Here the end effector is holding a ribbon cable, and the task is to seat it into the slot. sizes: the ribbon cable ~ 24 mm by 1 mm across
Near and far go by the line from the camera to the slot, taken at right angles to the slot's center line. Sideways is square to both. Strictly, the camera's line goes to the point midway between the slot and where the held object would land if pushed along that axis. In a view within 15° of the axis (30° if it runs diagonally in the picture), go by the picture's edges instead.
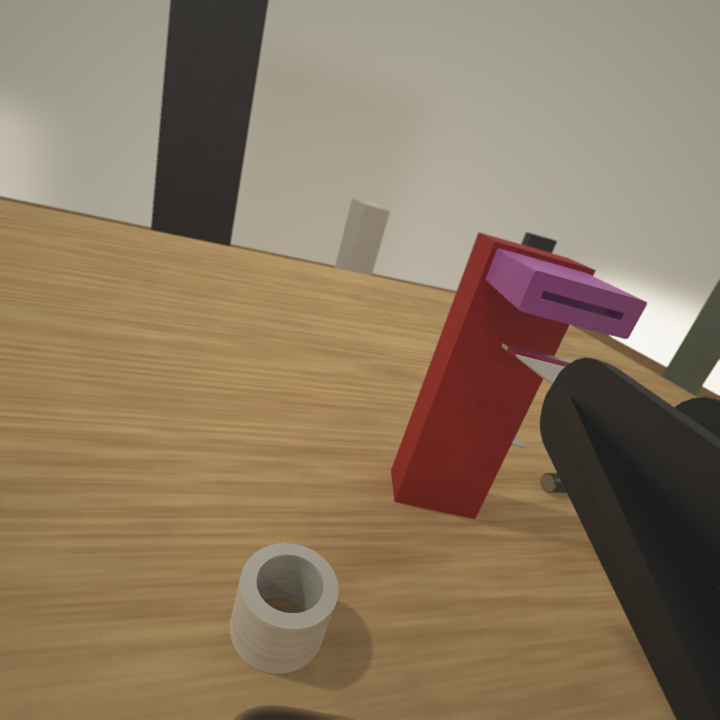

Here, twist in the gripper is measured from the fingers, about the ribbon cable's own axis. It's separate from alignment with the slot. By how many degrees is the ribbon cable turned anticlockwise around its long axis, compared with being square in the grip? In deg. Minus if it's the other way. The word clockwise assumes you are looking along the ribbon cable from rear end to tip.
3
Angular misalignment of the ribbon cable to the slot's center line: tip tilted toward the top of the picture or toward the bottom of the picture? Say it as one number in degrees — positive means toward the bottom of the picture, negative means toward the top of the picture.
6
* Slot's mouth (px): [583, 306]
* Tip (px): [539, 354]
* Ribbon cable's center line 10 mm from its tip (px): [556, 365]
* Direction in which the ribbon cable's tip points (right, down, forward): [-0.06, -0.33, 0.94]
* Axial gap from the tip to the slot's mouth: 2 mm
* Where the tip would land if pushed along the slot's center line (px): [536, 351]
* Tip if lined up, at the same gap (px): [586, 308]
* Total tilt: 6°
